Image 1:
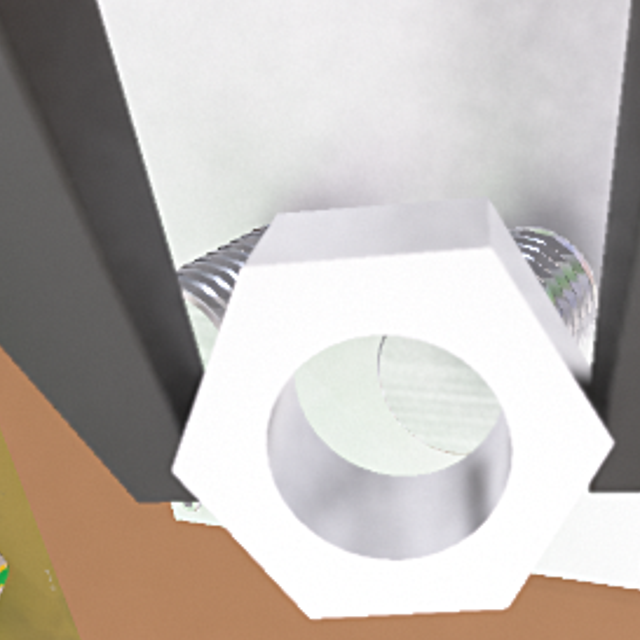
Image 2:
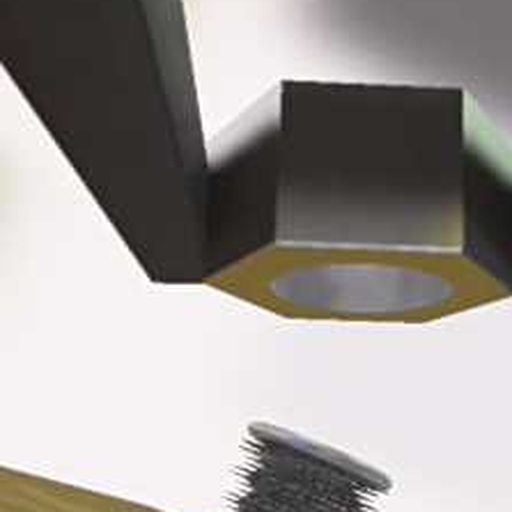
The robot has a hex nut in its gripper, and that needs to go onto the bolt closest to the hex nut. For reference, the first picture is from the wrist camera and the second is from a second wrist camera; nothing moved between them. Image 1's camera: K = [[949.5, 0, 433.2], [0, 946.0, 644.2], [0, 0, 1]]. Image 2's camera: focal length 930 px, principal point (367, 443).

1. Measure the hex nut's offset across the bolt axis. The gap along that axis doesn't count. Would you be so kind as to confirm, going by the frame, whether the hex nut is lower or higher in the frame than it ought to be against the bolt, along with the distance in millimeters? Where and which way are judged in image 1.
Higher, 8 mm
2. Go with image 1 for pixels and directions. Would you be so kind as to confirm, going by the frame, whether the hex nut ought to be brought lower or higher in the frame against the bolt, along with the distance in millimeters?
Lower, 8 mm
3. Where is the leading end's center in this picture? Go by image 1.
(400, 379)
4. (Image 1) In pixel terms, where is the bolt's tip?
(449, 381)
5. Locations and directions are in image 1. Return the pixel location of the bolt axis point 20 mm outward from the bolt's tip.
(376, 455)
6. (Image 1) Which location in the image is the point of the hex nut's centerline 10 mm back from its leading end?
(394, 422)
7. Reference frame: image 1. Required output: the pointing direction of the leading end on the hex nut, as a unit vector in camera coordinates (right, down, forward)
[0.03, -0.61, 0.80]
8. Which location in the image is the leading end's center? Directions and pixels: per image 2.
(361, 290)
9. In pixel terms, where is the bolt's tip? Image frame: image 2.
(322, 450)
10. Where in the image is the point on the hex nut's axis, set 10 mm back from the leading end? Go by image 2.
(363, 206)
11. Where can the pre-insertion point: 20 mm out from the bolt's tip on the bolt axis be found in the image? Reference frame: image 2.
(384, 302)
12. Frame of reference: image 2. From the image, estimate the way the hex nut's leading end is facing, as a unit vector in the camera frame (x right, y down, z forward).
[-0.02, 0.99, -0.10]
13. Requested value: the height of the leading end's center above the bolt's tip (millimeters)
18 mm
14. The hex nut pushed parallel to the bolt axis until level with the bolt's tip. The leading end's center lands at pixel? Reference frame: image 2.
(300, 434)
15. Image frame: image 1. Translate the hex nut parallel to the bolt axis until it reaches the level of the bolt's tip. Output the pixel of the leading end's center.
(467, 318)
